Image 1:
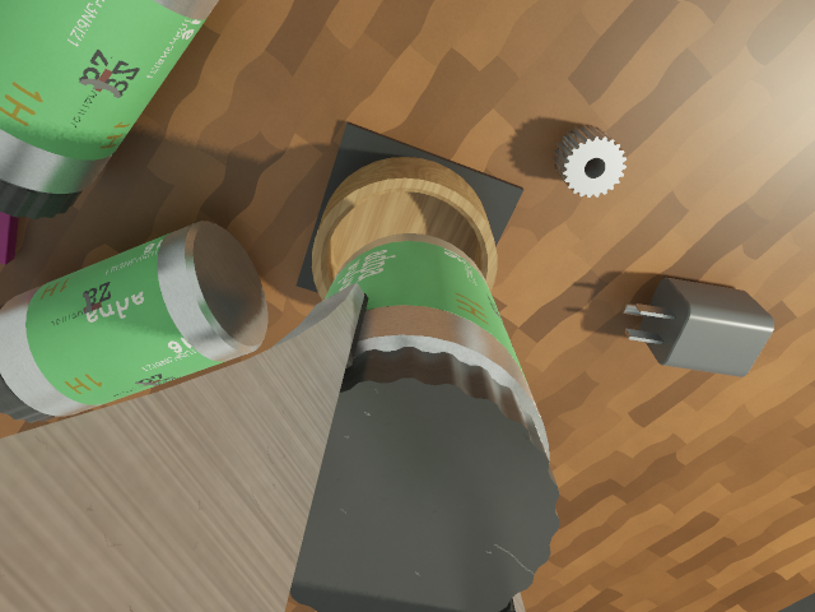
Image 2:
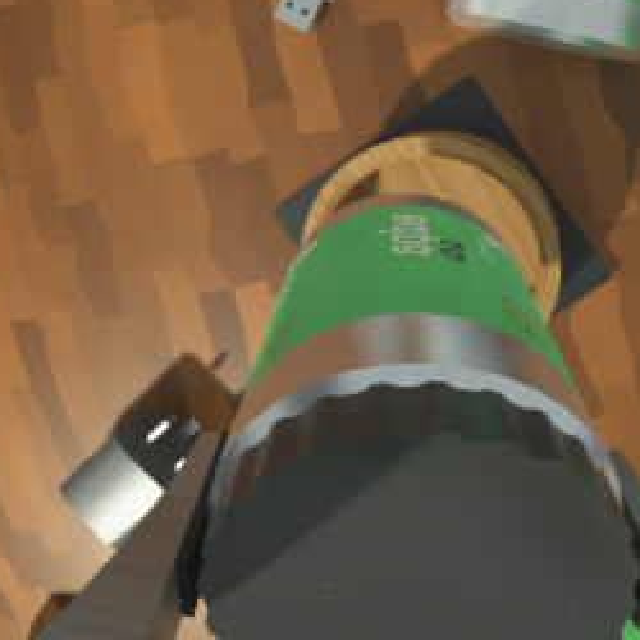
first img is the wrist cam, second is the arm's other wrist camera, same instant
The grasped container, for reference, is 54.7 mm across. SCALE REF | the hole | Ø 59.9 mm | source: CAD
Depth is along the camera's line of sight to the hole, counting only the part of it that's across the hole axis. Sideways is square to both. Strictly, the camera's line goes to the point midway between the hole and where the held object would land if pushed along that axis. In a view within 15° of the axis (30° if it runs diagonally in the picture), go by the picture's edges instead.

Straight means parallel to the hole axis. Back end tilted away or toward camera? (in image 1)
toward

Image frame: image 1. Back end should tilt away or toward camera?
away

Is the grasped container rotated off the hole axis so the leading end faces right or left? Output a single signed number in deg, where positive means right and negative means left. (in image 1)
+1

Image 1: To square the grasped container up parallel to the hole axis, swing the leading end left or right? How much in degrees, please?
1 deg left

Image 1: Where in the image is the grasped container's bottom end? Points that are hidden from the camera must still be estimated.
(409, 312)

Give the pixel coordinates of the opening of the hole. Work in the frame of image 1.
(404, 268)

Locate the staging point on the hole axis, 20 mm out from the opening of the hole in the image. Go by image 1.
(404, 294)

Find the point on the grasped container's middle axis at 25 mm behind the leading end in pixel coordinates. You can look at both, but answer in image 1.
(408, 341)

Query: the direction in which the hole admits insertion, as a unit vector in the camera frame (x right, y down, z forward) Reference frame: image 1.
[0.00, -0.51, 0.86]

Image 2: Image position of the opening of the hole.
(427, 267)

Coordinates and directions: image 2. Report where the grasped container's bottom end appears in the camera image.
(404, 304)

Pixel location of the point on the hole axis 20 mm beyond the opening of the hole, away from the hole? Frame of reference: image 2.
(417, 285)

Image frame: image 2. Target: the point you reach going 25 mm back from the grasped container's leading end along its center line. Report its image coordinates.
(406, 349)

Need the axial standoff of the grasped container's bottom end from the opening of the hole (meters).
0.032

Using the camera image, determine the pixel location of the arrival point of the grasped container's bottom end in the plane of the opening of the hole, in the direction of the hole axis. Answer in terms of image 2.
(423, 272)

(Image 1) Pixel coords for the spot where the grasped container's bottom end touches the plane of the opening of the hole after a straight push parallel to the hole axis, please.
(409, 268)
